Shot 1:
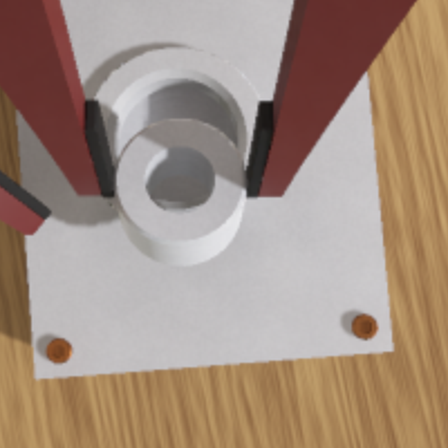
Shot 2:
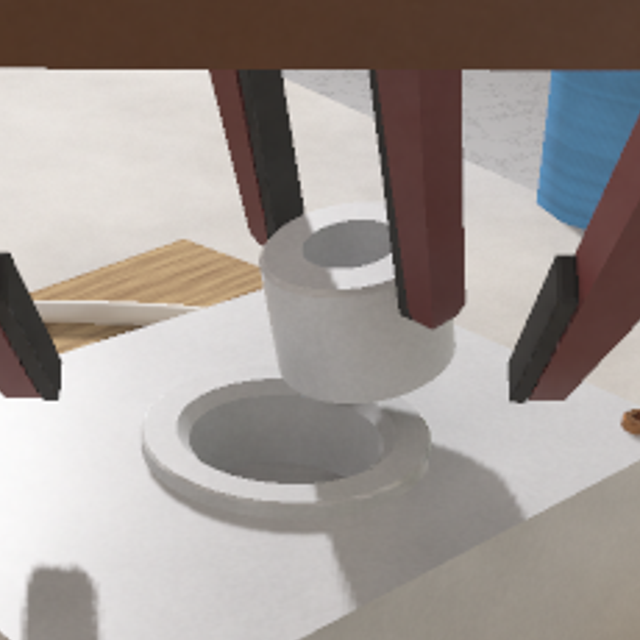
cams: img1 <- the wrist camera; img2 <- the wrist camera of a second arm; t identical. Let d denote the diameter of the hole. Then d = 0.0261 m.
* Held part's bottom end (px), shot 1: [180, 205]
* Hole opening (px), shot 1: [176, 138]
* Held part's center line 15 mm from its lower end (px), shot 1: [180, 182]
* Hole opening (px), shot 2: [286, 427]
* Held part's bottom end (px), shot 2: [366, 351]
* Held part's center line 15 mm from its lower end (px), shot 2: [352, 256]
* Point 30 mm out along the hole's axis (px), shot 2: [296, 215]
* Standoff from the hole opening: 7.1 mm
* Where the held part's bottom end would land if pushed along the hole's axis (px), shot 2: [362, 397]
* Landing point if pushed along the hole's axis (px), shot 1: [181, 207]
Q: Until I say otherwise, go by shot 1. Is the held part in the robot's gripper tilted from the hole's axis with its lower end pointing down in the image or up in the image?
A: Down
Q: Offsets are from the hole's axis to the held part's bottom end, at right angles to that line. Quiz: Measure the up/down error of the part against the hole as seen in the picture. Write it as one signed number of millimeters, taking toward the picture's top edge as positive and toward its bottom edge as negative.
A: -14.3 mm
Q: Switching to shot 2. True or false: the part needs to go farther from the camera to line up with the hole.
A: False
